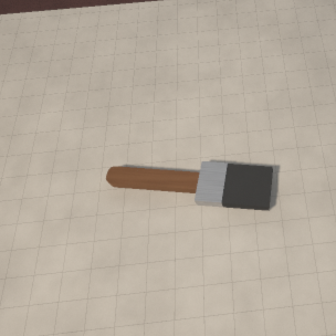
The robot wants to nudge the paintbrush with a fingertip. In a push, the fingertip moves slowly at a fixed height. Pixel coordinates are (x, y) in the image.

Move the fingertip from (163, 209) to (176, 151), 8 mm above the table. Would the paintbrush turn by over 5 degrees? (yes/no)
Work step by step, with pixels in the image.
In the image, it goes mostly up.
The center of mass is at (202, 183).
The push's line passes left of the center of mass.
Pushing up, left of the center of mass, turns it clockwise.
Answer: yes
